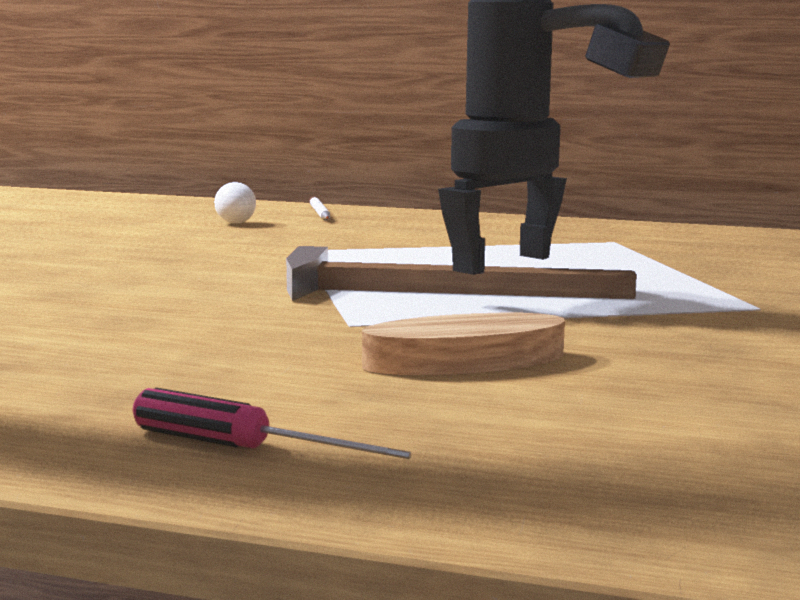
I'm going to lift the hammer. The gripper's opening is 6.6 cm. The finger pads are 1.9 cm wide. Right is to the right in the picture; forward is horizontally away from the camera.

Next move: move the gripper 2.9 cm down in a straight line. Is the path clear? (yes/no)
no
